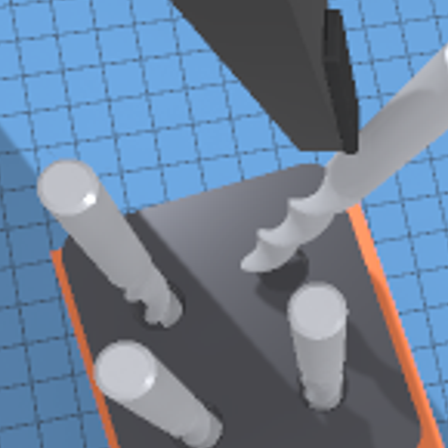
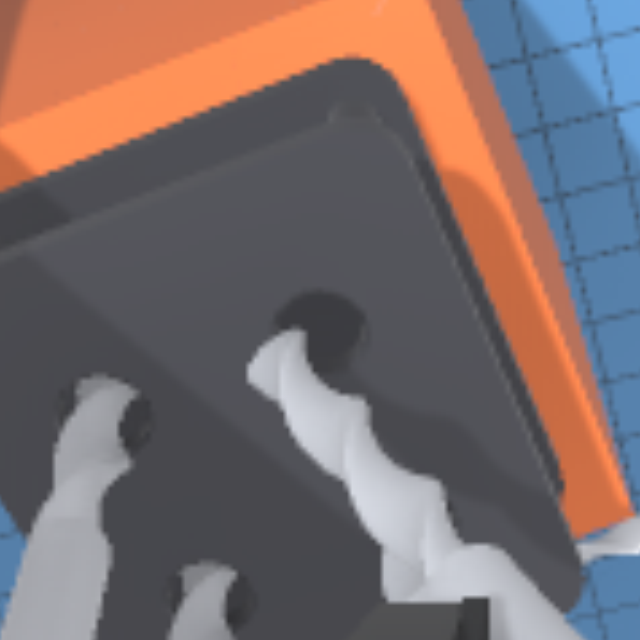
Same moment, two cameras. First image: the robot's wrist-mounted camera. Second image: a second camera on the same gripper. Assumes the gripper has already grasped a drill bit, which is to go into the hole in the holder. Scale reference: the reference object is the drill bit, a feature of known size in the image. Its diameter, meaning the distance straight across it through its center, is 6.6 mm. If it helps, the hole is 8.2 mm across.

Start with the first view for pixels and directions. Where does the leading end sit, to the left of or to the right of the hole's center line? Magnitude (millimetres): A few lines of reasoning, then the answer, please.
Leading end at [257, 259], hole at [282, 267]
Gap along the axis ≈ 4.3 mm
Pushed straight in, it lands at [259, 265]
Its miss has a component of 22.6 px to the left
Scale that way ≈ 5.81 px/mm
Offset = 22.6 / 5.81 = 3.9 mm
Answer: Left, 3.9 mm

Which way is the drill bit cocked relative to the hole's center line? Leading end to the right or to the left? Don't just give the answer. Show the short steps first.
Leading end at [257, 259]
50 mm back along its center line: [363, 163]
If it were straight, that would be at [228, 151]
The difference has a component of 130.4 px to the right
At about 8.09 px/mm, that's 130.4 / 8.09 = 16.1 mm
Its rear end leans asin(16.1 / 50) = 19° that way, so its leading end points to the left
Answer: Left

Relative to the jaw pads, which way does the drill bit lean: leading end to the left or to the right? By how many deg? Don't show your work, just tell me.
Left, 27°

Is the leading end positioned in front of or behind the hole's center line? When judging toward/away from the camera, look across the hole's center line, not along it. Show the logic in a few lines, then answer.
The first view: leading end at [257, 259], hole at [282, 267]
The second view: leading end at [275, 355], hole at [320, 335]
Let g be the gap along the axis, d the offset away from the first view's camera, and s the offset to the right in the first view
s ≈ -3.9 mm
In the first view it looks 2.0 mm out along the axis: 0.26 g + 0.97 d + 0.04 s = 2.0
In the second view it looks 2.0 mm out along the axis: 0.39 g - 0.86 d - 0.32 s = 2.0
Solving: g = 4.3 mm, d = 1.1 mm
Answer: Behind

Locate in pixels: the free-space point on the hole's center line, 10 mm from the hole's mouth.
[280, 251]

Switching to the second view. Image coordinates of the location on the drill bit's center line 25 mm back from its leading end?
[371, 467]

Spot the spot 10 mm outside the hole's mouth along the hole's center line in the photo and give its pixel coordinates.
[319, 379]

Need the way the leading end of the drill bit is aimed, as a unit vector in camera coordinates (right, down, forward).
[-0.45, -0.47, 0.76]

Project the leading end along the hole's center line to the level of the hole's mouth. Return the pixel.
[277, 336]
